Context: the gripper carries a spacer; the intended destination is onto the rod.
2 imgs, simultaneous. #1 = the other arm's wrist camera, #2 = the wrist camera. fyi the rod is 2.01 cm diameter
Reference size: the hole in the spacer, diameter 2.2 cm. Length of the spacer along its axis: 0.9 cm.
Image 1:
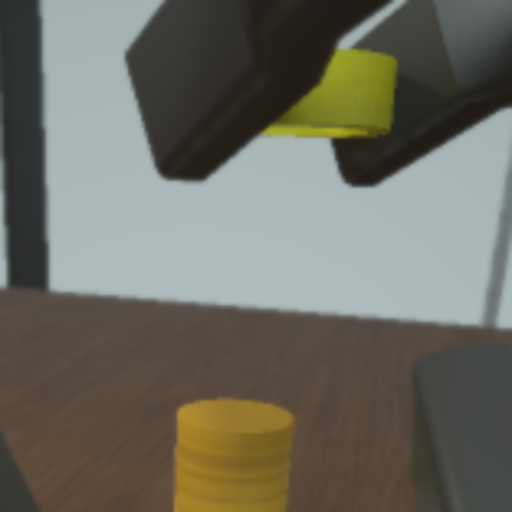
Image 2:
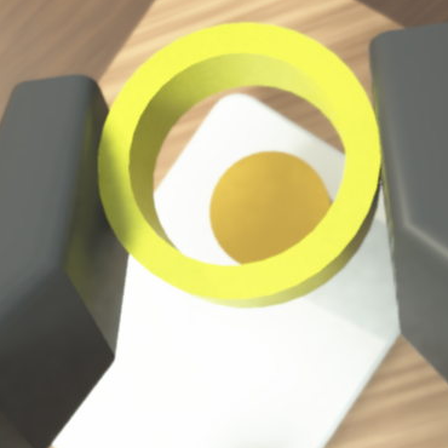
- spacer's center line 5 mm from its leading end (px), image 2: [242, 167]
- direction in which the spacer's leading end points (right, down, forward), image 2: [0.18, 0.23, 0.96]

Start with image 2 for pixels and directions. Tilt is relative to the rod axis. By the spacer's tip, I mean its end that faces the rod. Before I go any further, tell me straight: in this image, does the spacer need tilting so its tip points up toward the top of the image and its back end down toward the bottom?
Yes

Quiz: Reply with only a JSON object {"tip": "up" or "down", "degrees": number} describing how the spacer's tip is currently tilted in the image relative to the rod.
{"tip": "down", "degrees": 2.7}
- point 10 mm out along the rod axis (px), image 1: [239, 357]
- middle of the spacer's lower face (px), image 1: [293, 131]

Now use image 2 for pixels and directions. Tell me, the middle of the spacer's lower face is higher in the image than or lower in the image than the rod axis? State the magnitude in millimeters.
lower, 4.1 mm

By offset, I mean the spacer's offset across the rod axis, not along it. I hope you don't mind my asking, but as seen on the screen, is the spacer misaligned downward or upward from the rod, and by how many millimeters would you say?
Downward, 4.1 mm
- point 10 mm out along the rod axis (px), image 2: [258, 199]
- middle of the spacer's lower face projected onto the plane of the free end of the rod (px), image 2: [297, 234]
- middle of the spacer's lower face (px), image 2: [249, 179]
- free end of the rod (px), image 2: [268, 210]
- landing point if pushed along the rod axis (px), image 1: [271, 417]
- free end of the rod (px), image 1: [235, 415]

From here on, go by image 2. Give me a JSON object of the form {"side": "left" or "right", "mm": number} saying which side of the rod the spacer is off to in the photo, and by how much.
{"side": "right", "mm": 4.7}

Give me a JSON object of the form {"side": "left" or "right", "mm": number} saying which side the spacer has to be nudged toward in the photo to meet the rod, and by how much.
{"side": "left", "mm": 4.7}
